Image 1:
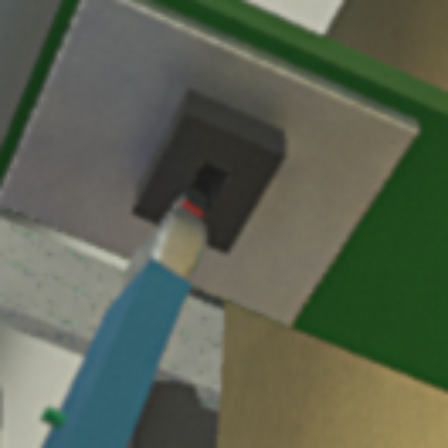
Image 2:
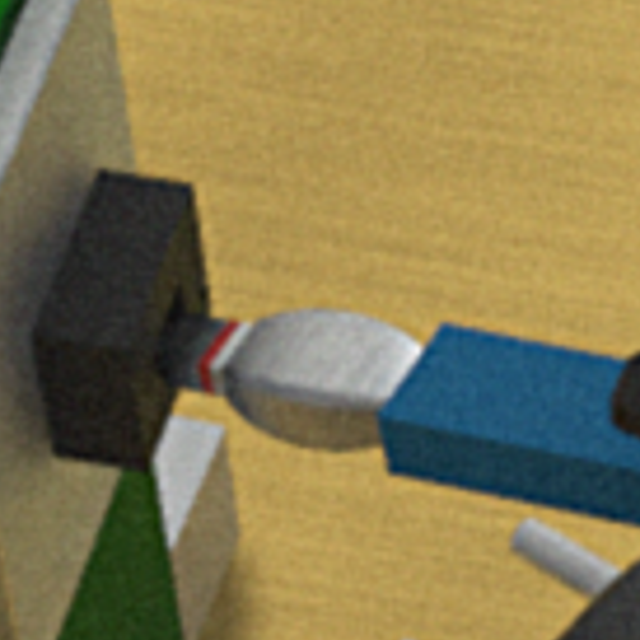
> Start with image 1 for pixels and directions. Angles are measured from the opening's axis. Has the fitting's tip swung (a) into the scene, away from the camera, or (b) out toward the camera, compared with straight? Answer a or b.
b
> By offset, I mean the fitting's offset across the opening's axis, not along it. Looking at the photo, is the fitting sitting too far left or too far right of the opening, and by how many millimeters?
Too far left, 2 mm
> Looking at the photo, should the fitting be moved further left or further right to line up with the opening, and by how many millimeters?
Further right, 2 mm
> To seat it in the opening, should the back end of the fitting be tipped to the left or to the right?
right
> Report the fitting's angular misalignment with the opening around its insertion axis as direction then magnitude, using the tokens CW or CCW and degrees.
CW 8
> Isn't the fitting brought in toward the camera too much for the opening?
No
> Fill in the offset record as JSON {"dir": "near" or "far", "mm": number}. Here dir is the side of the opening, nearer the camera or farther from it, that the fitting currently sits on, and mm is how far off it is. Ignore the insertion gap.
{"dir": "far", "mm": 2}
